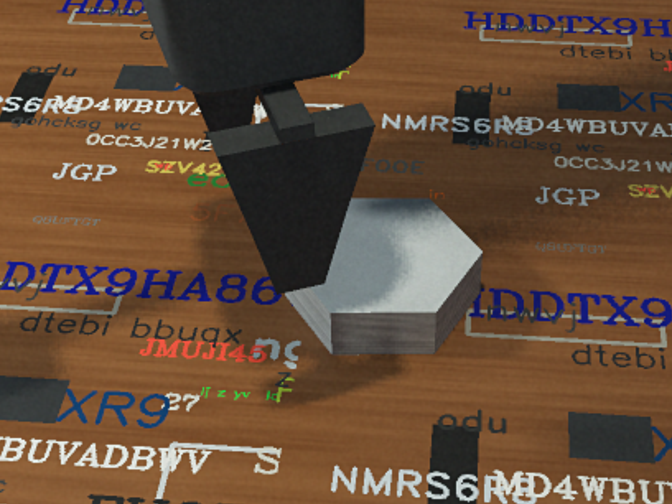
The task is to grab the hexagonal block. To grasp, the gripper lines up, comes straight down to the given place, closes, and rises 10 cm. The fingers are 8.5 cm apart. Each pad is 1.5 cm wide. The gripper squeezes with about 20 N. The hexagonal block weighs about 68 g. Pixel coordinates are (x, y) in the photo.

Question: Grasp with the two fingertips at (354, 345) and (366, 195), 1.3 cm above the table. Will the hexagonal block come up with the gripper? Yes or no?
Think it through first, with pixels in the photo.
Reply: Way in: clear.
The fingers overlap it by 0.8 cm from their tips.
Width at the pads: 6.5 cm
Once gripped, the pads press on it head-on.
Weight: about 68 g
Center of mass: (382, 273), 0.8 cm horizontally from the middle of where it's gripped
The pads can hold that.
Answer: Yes
